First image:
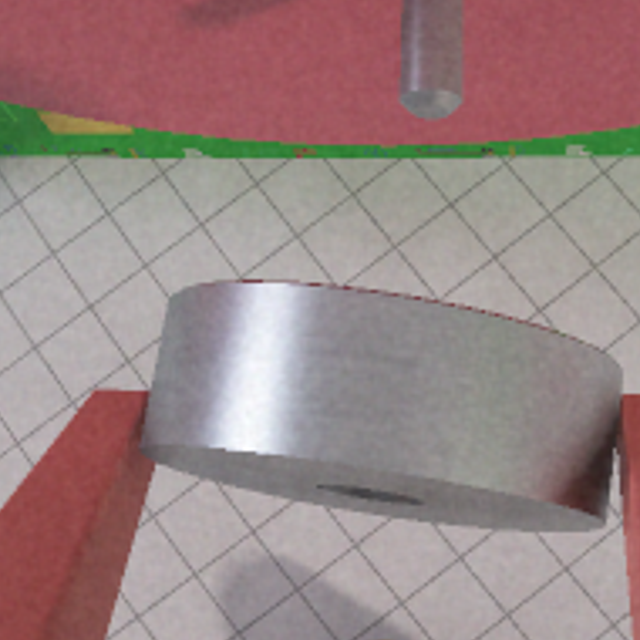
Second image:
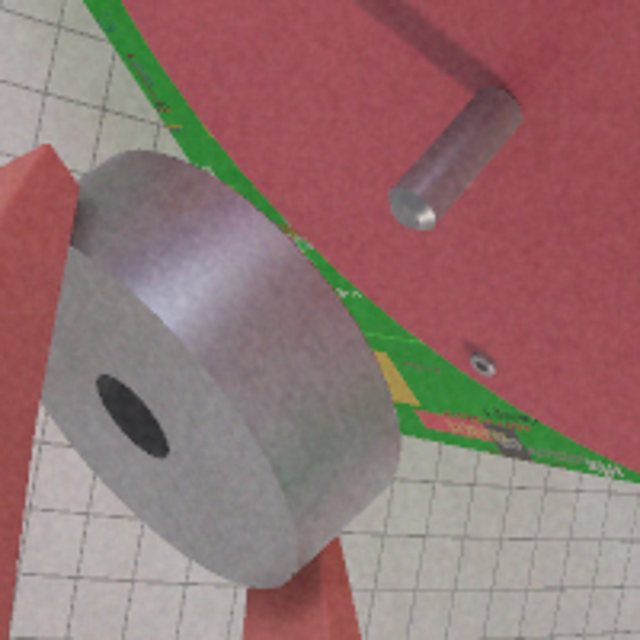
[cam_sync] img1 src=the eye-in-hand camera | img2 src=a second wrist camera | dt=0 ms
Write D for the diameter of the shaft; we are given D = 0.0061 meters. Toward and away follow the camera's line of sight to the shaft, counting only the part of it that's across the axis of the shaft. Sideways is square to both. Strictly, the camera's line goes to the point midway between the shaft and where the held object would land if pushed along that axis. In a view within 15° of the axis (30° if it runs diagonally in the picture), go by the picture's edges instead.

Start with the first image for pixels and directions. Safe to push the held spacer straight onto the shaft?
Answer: No. Swing the held spacer's tail end 7.9 degrees right, pivoting on its leading end. Move the held spacer 3 mm right and 4 mm to the near side. Then slide it straight on.

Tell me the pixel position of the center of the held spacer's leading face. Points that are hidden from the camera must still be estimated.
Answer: (394, 344)

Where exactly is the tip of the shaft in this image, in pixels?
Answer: (430, 112)

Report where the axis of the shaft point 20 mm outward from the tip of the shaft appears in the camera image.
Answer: (428, 315)

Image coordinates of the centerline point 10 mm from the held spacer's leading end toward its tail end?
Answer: (378, 448)

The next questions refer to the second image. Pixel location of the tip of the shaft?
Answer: (405, 216)

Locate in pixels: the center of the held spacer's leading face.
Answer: (237, 331)

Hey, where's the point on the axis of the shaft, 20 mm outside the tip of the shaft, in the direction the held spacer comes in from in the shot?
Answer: (289, 346)

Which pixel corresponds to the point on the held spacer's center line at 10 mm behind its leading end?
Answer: (165, 390)

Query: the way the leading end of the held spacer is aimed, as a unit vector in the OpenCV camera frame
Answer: [0.68, -0.46, 0.57]

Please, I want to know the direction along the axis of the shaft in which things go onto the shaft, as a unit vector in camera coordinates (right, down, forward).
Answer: [0.61, -0.58, 0.54]

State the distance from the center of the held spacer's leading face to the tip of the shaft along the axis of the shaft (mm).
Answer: 22

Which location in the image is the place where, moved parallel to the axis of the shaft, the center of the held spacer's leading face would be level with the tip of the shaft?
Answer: (366, 191)

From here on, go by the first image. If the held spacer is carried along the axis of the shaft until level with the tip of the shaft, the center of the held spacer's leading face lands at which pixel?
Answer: (399, 126)
